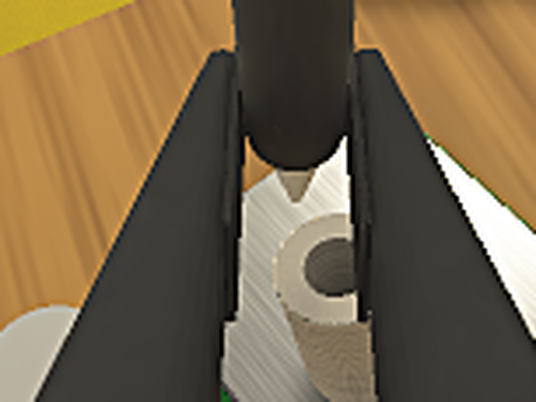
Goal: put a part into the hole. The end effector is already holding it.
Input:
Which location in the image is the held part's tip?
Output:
[295, 197]

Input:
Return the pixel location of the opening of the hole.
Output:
[337, 266]

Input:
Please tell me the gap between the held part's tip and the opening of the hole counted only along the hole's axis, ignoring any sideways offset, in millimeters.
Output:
12.7 mm

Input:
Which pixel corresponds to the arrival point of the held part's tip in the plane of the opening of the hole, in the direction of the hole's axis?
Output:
[308, 235]

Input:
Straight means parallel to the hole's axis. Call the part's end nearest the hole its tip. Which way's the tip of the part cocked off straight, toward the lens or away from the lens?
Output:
Away

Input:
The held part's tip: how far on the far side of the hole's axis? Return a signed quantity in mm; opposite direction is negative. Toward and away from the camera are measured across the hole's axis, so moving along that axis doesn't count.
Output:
7.8

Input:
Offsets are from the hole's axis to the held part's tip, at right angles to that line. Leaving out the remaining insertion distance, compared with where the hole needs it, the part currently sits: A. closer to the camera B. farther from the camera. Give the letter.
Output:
B

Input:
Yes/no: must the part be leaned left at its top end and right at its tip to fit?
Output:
yes

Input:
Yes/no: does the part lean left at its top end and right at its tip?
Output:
no
